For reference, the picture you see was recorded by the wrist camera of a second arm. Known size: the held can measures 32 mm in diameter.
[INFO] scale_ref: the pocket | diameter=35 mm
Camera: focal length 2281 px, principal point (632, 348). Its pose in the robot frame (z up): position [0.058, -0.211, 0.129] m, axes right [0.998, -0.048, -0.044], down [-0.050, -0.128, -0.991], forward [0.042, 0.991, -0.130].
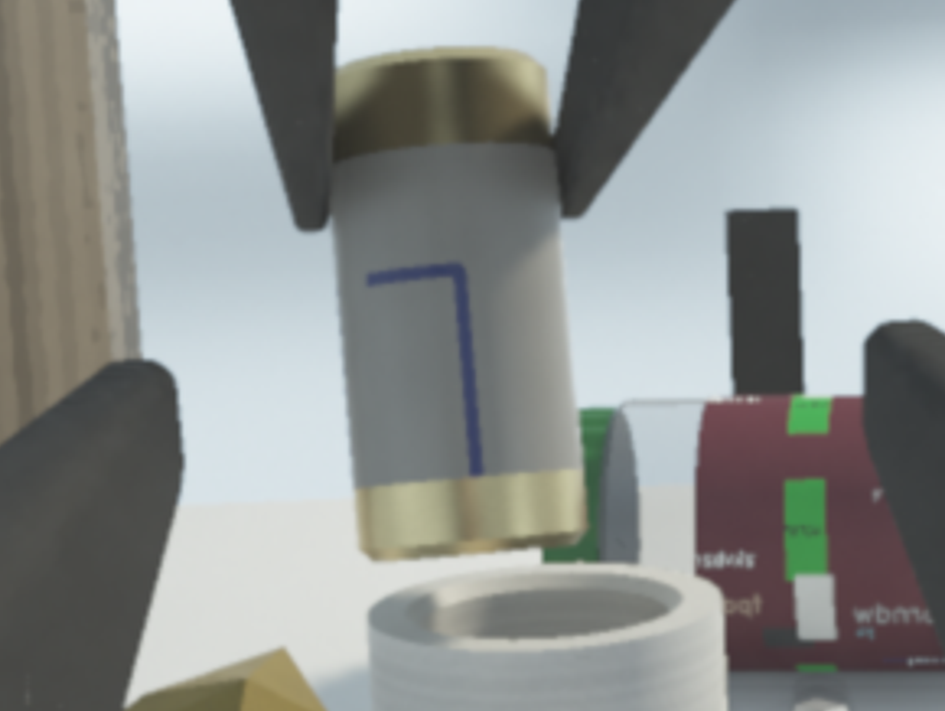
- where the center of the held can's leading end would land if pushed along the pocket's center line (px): (477, 609)
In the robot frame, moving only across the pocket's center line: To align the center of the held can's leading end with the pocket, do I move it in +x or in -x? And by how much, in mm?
9.3 mm +x
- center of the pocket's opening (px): (544, 603)
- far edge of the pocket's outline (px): (541, 575)
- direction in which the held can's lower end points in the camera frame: [0.09, 0.99, -0.06]
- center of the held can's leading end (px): (474, 553)
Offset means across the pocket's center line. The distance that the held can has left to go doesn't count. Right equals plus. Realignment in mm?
9.4 mm
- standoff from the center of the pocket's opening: 8.0 mm
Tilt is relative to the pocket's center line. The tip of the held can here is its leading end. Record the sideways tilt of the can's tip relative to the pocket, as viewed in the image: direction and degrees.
Right, 2°
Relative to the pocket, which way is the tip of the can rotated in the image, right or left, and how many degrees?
Right, 2 degrees
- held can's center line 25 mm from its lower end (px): (459, 373)
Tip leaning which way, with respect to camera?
Toward the camera.
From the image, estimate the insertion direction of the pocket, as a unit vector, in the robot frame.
[0.00, 0.00, -1.00]
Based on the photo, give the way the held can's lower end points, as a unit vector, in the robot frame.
[0.04, -0.19, -0.98]
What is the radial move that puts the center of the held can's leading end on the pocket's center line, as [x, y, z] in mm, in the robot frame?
[9.3, 1.2, 0.0]
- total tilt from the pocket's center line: 11°
